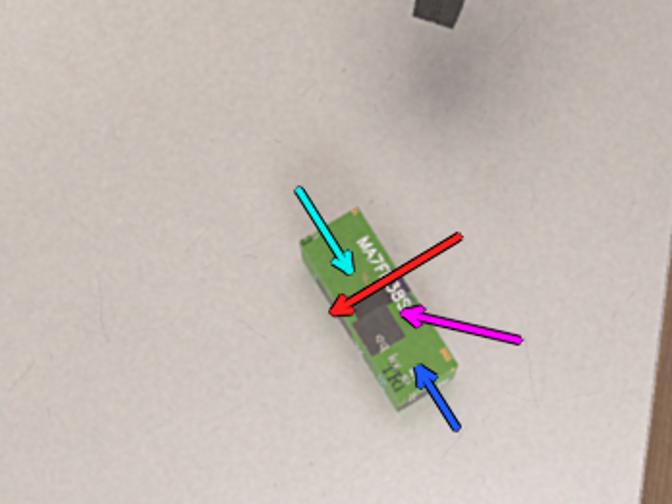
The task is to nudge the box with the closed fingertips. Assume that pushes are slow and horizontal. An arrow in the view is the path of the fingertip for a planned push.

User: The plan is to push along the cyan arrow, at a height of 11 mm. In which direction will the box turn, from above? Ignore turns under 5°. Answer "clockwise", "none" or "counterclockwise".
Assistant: none

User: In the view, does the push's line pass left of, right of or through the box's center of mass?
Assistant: Through it

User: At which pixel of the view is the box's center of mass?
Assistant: (377, 310)

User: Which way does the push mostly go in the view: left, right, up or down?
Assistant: down

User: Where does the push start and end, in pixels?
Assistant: From (298, 190) to (349, 270)
